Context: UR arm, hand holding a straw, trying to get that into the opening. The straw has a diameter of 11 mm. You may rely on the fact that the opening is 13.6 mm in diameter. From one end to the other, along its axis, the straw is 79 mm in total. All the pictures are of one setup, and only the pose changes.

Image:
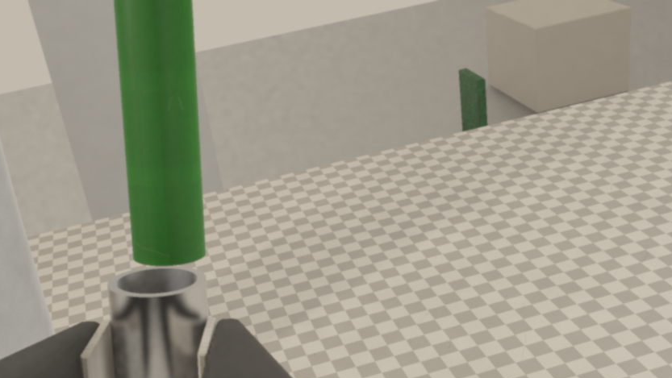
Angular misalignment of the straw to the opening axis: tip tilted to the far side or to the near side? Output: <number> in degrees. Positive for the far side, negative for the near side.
0
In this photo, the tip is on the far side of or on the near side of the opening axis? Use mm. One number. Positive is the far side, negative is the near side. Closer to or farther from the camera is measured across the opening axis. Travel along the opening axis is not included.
-14

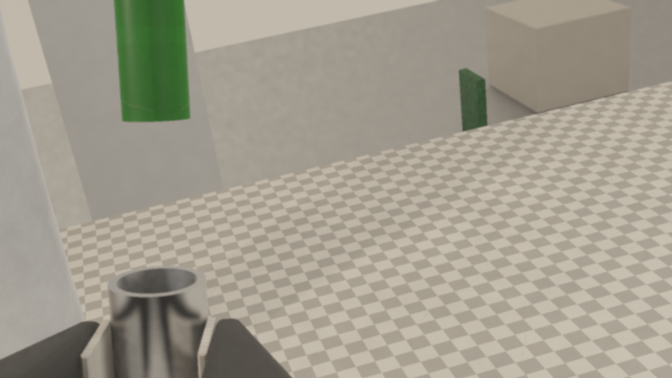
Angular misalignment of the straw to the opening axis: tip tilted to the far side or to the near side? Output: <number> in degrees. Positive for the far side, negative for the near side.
-3
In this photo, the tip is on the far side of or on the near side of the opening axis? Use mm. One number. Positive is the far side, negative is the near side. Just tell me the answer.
-1

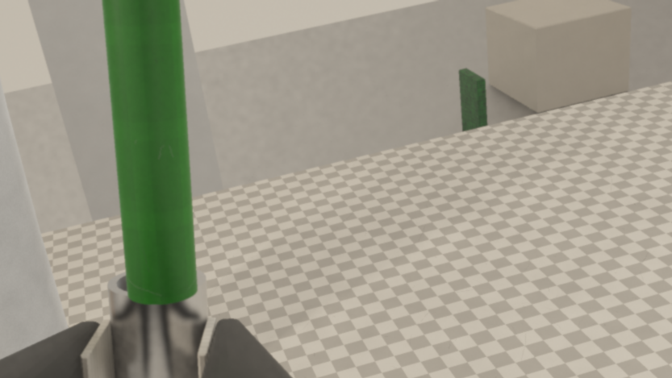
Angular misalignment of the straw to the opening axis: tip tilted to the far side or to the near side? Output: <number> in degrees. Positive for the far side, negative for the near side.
2
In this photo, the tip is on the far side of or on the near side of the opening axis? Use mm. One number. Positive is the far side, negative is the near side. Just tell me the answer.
-11

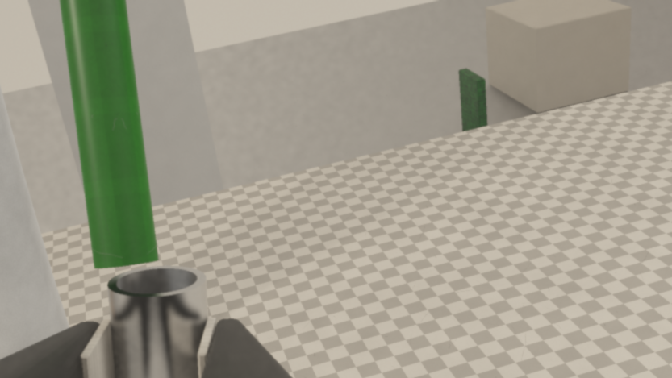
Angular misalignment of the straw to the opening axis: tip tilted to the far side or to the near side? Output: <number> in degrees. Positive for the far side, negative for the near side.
-13
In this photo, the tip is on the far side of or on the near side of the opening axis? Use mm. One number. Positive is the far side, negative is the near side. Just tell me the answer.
3

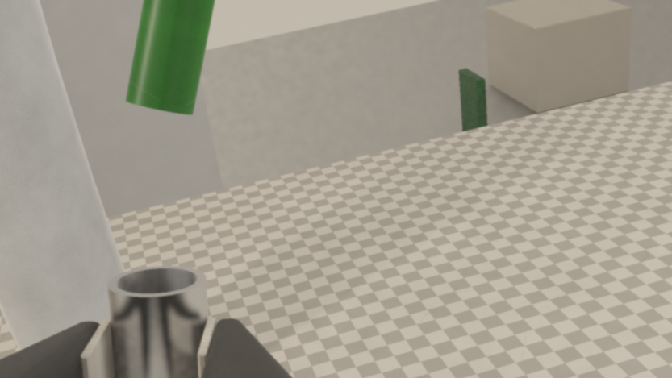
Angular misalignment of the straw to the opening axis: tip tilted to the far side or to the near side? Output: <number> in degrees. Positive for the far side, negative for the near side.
-2
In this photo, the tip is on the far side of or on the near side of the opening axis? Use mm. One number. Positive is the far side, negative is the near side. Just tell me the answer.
0

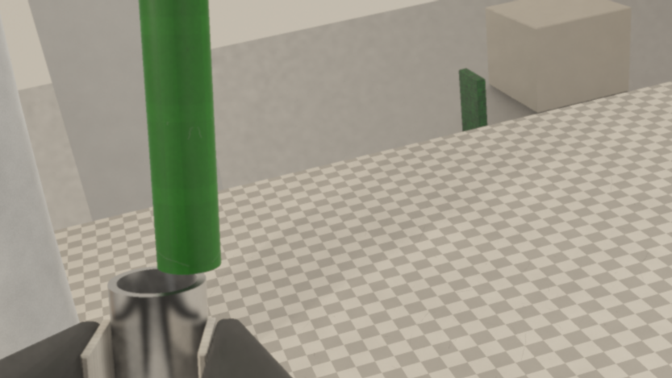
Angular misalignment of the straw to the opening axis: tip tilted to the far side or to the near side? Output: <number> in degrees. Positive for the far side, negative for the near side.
1
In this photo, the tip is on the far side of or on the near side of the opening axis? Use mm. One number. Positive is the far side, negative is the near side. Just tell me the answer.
0

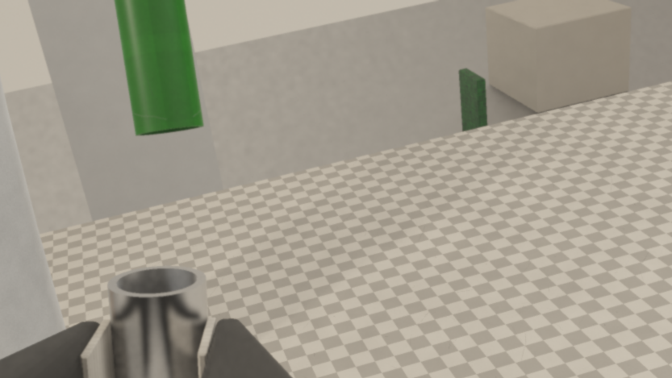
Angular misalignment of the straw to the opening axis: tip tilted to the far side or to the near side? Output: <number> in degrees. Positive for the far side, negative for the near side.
-11
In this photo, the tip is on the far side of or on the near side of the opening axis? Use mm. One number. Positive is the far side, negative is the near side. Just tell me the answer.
-3

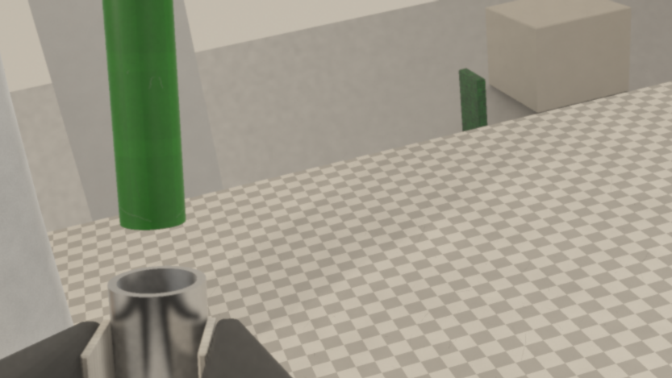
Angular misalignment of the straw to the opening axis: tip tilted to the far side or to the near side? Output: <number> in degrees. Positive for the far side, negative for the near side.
0
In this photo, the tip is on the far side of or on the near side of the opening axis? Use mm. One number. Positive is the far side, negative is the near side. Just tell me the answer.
0
